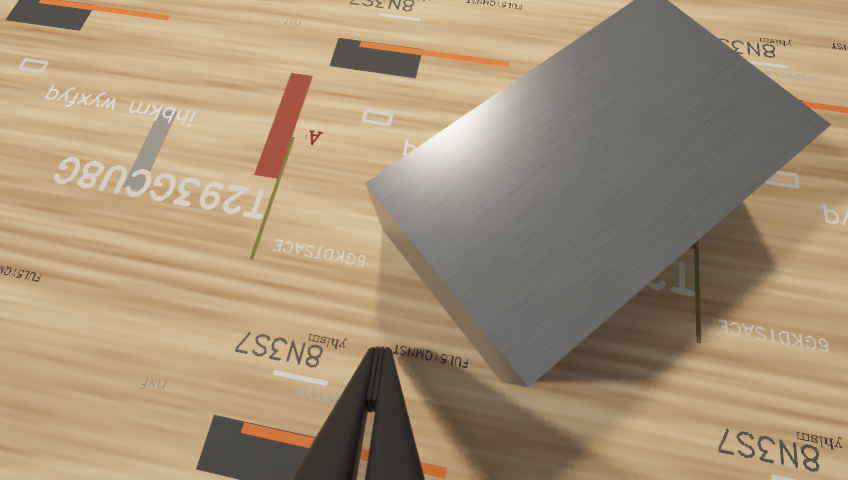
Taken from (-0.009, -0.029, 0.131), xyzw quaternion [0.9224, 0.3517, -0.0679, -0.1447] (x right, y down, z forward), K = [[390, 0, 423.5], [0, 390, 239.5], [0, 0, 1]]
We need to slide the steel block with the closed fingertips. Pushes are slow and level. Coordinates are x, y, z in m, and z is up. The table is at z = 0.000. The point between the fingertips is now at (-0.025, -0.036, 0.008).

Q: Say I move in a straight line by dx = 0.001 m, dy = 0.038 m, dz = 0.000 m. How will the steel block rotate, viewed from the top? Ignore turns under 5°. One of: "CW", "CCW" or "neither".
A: neither

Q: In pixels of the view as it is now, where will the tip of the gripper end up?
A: (462, 264)
